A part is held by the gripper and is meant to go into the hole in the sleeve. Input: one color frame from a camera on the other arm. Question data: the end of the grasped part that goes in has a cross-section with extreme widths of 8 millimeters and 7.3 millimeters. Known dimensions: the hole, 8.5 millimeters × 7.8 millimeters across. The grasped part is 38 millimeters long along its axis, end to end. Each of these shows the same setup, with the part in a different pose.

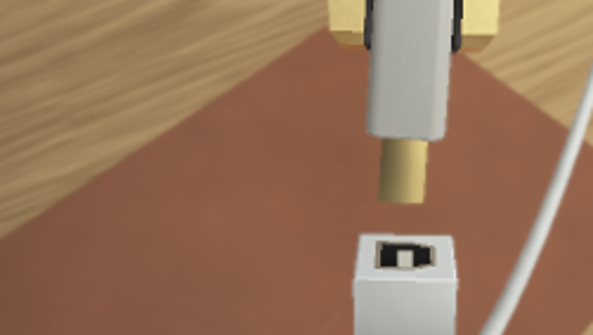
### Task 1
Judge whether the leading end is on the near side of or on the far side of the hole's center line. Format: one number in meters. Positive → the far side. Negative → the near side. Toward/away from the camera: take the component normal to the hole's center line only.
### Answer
0.012
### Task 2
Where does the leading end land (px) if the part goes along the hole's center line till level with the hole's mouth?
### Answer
[401, 224]

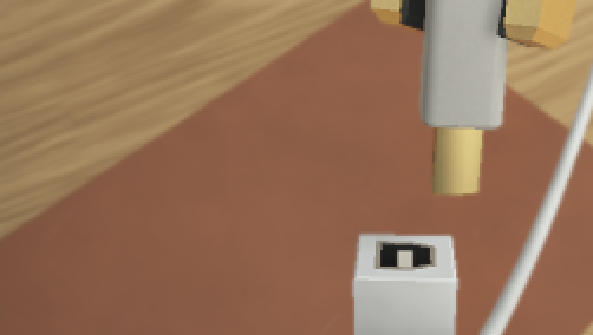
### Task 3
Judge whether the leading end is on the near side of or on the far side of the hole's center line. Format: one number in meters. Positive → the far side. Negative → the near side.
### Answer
0.009
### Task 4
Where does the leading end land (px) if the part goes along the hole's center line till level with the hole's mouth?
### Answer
[452, 232]

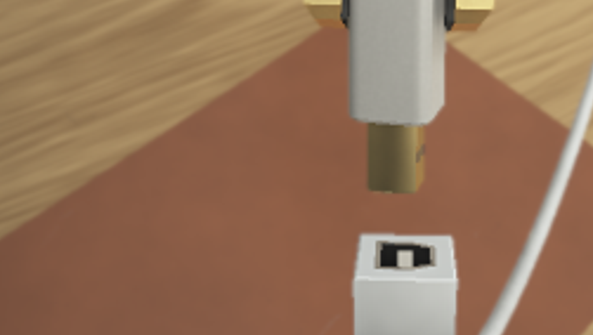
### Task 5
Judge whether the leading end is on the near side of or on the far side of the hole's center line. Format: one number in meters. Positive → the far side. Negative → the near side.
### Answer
0.003
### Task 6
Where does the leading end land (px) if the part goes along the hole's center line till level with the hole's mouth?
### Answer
[395, 246]

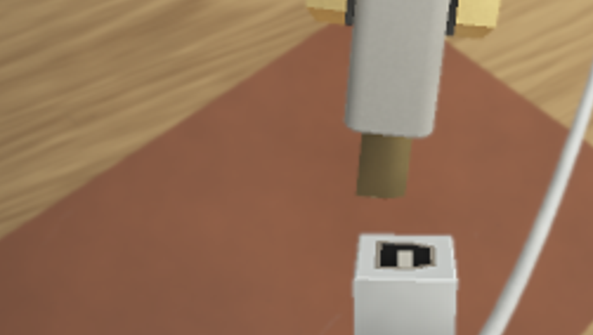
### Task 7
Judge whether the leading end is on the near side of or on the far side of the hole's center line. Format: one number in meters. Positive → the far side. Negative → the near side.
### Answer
0.000
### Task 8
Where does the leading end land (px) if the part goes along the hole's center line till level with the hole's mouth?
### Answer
[380, 254]

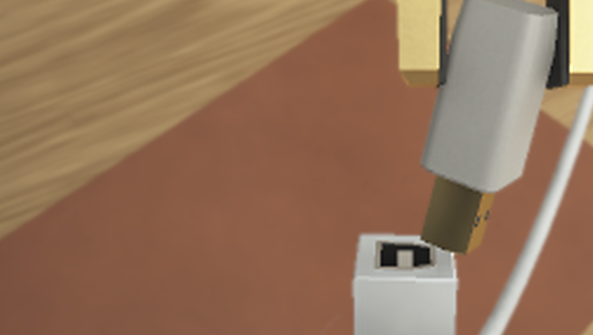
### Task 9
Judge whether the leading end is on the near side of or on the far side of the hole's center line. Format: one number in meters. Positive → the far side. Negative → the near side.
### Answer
-0.002
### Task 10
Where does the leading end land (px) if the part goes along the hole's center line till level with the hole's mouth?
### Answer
[451, 262]

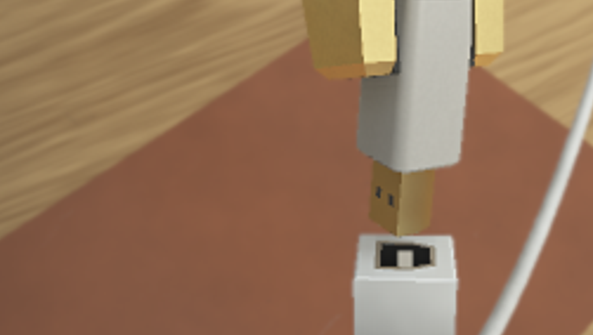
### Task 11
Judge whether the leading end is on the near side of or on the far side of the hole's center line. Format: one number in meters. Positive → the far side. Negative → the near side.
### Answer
0.005
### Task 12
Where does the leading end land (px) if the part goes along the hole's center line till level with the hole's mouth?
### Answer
[400, 242]
